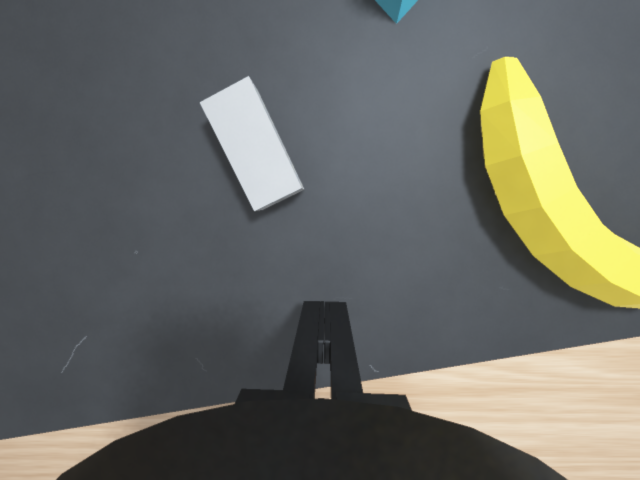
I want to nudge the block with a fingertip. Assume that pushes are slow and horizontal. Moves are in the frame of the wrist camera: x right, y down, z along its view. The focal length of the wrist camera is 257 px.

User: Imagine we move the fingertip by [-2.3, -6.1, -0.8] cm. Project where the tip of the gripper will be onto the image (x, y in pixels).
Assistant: [279, 192]

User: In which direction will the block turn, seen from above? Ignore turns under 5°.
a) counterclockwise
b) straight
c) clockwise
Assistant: b
